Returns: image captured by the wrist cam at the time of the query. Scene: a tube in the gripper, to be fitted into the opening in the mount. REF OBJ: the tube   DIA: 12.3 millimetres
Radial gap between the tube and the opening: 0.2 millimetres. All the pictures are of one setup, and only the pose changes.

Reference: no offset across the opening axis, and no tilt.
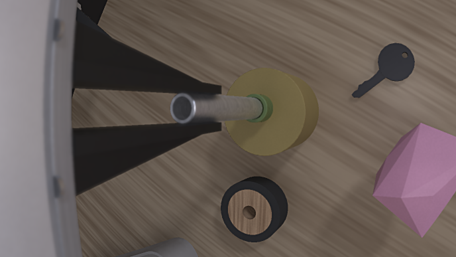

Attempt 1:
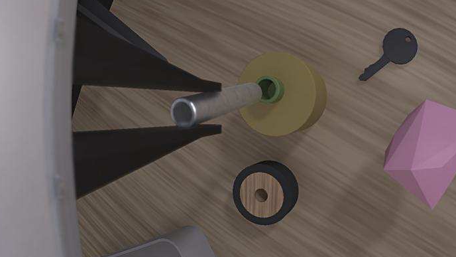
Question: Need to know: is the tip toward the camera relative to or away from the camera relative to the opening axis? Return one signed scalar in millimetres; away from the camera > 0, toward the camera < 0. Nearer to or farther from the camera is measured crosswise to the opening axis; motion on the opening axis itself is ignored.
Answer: +4
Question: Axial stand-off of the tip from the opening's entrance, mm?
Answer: 12 mm

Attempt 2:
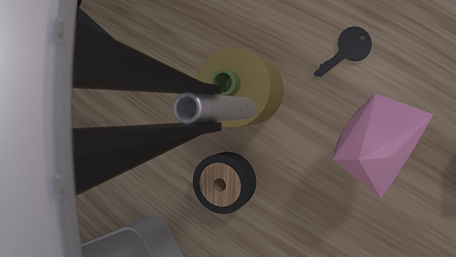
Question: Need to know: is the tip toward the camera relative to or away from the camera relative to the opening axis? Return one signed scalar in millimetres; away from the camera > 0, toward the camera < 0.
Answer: -21
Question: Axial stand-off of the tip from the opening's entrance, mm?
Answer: 11 mm

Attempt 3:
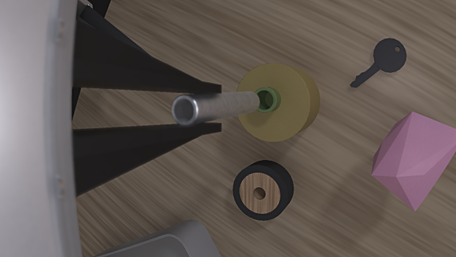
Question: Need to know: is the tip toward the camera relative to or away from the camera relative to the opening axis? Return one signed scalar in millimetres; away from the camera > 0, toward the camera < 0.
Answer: 0
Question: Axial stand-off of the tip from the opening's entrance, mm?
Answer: 24 mm

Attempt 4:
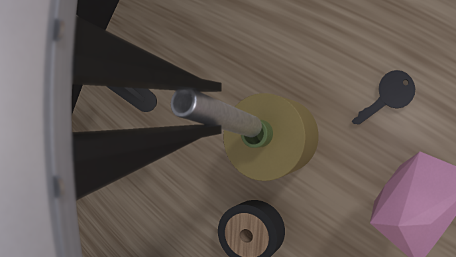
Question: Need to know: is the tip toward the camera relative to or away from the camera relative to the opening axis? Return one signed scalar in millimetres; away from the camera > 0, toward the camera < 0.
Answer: 0
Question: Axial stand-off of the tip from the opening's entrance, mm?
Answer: 3 mm

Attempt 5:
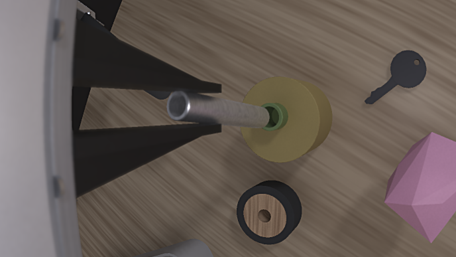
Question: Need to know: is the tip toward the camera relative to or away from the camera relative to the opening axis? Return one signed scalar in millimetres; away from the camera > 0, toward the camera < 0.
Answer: +2
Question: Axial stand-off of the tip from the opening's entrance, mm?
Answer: 10 mm

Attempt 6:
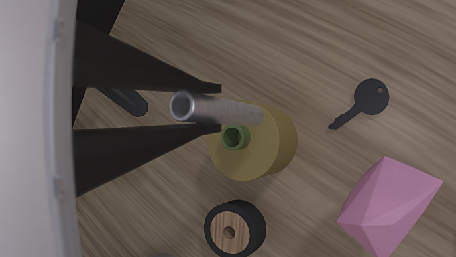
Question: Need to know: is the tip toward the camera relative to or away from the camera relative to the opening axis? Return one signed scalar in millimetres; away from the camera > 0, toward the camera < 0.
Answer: -21
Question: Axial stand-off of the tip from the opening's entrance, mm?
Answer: 12 mm

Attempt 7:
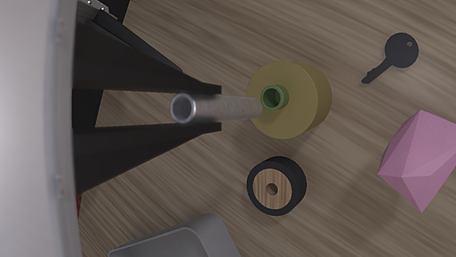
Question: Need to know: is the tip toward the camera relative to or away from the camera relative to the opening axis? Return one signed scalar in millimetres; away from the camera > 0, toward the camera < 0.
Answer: 0
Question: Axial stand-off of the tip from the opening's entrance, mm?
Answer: 28 mm
